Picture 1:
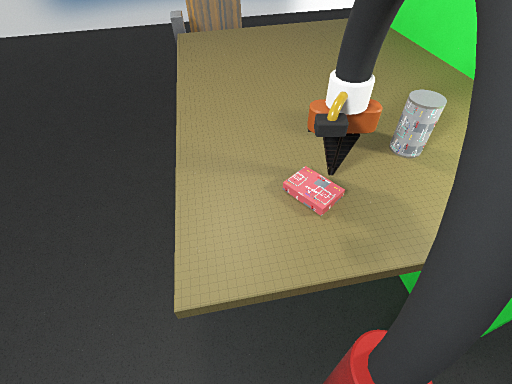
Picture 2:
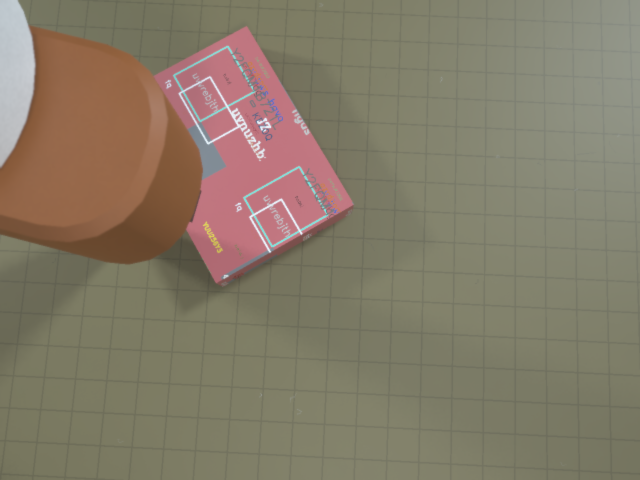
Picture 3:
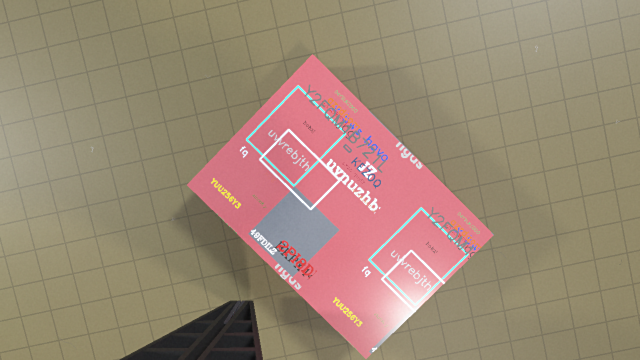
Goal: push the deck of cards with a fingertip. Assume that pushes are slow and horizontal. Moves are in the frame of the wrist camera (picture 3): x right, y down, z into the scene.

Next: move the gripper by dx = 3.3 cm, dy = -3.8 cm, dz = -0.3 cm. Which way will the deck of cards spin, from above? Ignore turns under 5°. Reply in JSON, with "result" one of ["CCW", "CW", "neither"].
{"result": "neither"}

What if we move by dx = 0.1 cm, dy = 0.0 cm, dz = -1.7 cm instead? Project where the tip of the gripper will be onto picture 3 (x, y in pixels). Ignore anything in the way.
[232, 331]
